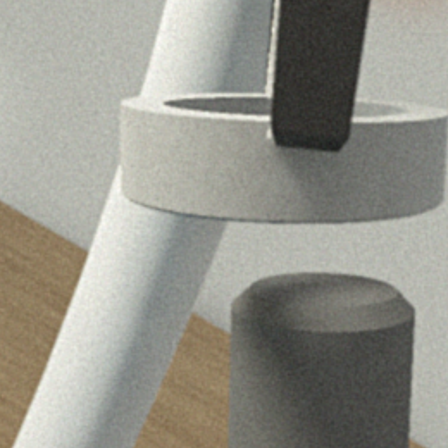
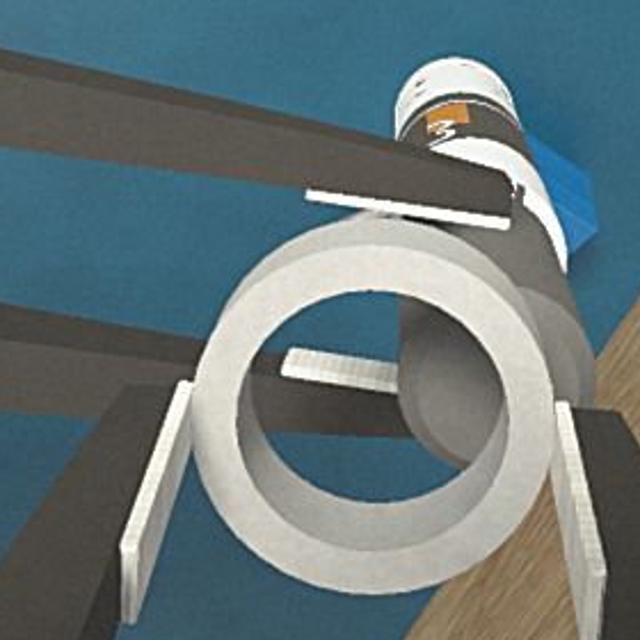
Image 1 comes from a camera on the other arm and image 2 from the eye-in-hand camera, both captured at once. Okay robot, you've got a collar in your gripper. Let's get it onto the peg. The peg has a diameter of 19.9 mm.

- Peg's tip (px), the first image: [324, 288]
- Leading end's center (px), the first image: [283, 193]
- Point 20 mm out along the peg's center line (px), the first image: [330, 101]
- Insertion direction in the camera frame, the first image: [-0.04, 0.99, 0.15]
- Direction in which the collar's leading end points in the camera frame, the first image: [-0.04, 0.98, 0.17]
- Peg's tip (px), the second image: [498, 389]
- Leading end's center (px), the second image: [377, 382]
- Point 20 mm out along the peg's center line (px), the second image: [514, 487]
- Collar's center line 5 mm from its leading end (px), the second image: [374, 406]
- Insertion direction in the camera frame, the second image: [-0.02, -0.11, 0.99]
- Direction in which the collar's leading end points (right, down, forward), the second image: [0.00, -0.11, 0.99]
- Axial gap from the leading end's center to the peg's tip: 11.9 mm
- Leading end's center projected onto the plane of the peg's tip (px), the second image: [380, 333]
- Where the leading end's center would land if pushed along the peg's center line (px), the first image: [280, 316]
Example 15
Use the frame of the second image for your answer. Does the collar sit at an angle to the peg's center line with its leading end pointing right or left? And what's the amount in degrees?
1° right
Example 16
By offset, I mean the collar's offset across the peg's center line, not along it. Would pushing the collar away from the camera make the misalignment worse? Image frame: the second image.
No
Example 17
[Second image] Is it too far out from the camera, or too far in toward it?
Too far in toward the camera, 6.4 mm.
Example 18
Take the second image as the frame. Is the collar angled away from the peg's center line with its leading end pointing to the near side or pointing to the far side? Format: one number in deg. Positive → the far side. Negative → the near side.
0
